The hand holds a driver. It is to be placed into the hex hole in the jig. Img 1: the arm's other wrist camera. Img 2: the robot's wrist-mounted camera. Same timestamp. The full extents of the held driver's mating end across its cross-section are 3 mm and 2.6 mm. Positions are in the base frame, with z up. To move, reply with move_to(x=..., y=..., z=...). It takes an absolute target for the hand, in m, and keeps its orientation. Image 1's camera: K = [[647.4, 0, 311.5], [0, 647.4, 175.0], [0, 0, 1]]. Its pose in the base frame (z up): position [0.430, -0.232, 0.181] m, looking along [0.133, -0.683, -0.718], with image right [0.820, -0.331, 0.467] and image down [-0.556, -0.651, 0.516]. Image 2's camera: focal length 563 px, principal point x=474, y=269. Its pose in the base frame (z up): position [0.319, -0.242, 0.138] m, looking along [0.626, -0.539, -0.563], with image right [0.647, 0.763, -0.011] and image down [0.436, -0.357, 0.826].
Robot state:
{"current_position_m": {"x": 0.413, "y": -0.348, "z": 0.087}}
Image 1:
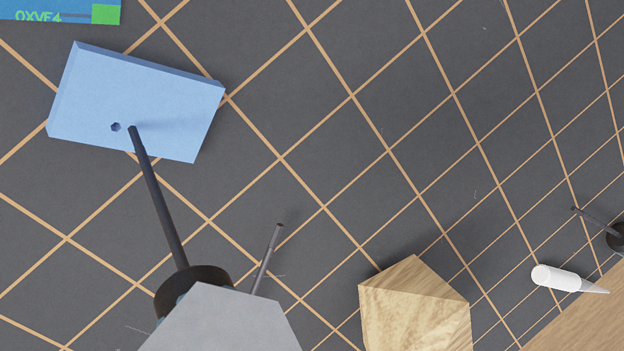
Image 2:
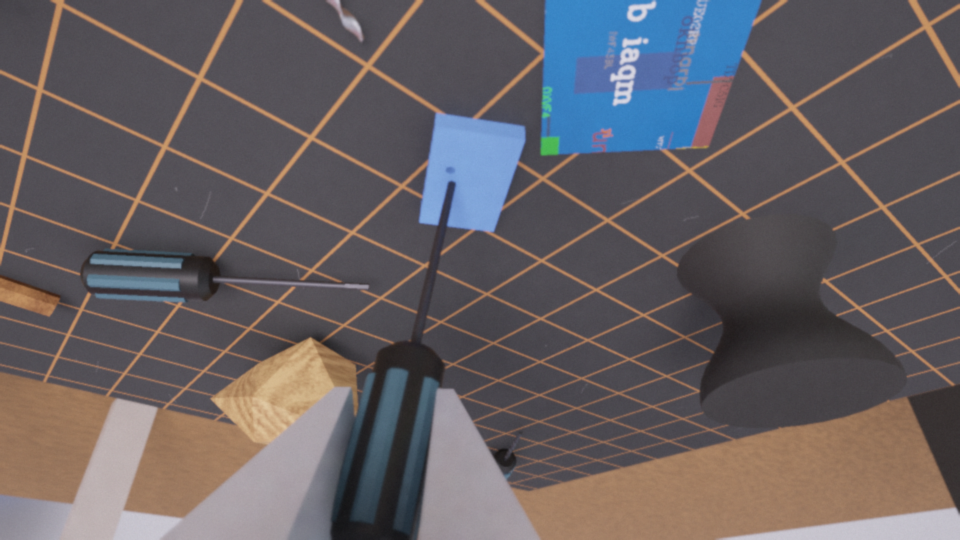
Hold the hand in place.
move_to(x=0.413, y=-0.348, z=0.087)
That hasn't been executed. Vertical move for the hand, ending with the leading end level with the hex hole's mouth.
move_to(x=0.413, y=-0.348, z=0.085)
